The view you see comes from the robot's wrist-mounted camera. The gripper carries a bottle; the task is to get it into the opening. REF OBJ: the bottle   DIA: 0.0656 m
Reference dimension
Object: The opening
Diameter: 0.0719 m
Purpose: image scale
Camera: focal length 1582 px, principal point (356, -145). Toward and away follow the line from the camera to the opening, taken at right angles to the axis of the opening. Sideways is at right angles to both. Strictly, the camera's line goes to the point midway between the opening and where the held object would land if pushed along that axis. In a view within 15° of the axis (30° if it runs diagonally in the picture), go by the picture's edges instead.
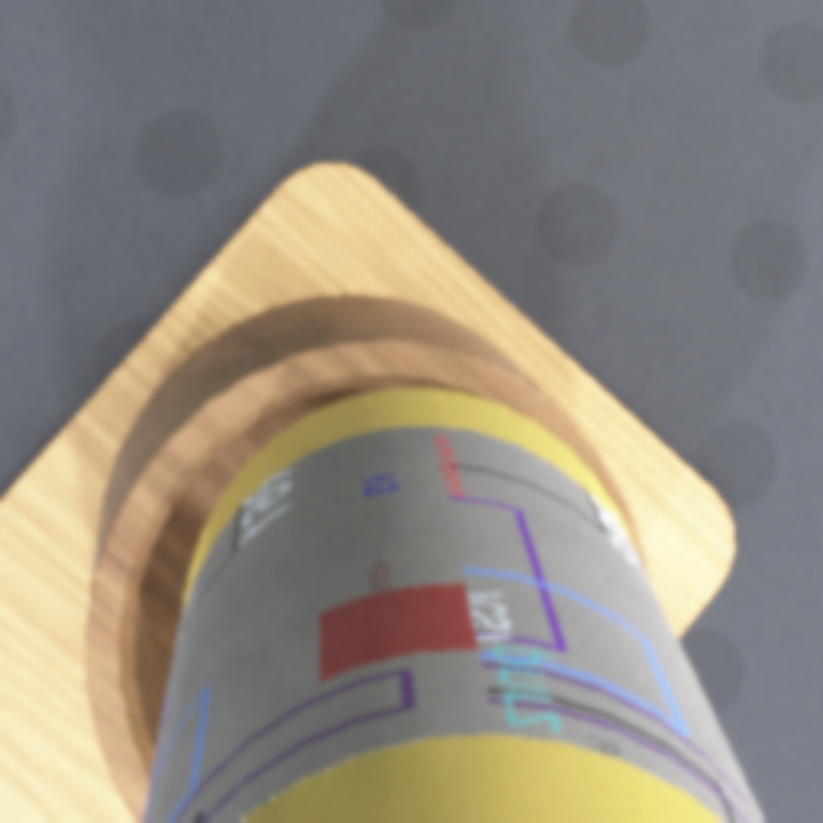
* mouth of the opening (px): (376, 636)
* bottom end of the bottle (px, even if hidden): (413, 611)
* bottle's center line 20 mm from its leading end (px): (422, 680)
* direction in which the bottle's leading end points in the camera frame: [-0.02, 0.02, 1.00]
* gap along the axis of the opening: 7.3 mm
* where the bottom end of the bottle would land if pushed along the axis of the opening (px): (405, 593)

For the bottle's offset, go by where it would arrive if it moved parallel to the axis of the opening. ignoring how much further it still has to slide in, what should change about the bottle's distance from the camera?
make it farther

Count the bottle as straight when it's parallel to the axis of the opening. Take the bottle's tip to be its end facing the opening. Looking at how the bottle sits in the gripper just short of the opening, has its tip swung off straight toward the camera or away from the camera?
Its tip has swung 2° toward the camera.

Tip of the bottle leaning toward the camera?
Yes

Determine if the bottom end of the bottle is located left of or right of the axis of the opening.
right

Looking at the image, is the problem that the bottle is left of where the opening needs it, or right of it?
It's right of it.
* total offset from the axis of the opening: 7.4 mm
